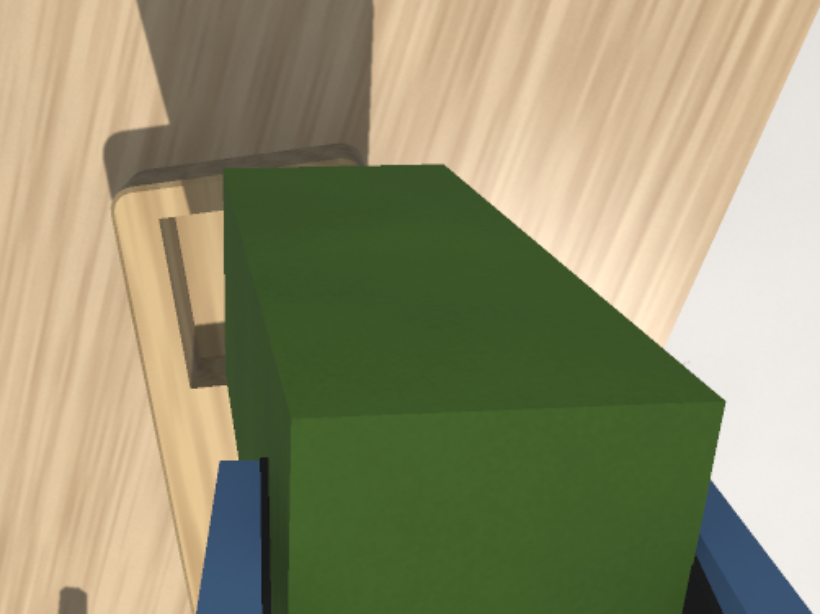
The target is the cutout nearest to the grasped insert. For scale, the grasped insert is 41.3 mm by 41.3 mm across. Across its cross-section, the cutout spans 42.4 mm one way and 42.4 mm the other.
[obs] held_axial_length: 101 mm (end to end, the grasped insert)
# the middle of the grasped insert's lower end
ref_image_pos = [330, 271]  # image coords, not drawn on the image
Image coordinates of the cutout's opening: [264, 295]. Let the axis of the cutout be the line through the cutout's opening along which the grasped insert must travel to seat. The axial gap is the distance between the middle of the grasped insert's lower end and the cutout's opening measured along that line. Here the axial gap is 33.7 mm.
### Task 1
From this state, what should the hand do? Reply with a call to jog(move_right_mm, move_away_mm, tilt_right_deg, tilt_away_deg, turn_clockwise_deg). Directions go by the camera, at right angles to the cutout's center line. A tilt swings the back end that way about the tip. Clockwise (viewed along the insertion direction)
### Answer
jog(-13.3, 17.6, -9, -1, -9)
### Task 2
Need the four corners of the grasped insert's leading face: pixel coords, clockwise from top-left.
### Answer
[223, 168], [443, 164], [428, 365], [225, 373]
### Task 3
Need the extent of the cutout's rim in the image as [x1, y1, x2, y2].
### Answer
[158, 194, 366, 389]
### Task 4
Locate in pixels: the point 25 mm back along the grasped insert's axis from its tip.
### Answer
[354, 319]
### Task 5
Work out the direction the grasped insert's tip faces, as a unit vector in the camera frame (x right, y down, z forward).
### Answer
[-0.09, -0.38, 0.92]
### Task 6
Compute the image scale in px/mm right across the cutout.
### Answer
4.3
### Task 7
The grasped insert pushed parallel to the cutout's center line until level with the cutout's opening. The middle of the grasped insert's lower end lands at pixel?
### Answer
[331, 228]
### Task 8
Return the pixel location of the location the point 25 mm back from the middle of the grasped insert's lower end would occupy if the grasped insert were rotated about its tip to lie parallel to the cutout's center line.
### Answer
[330, 314]
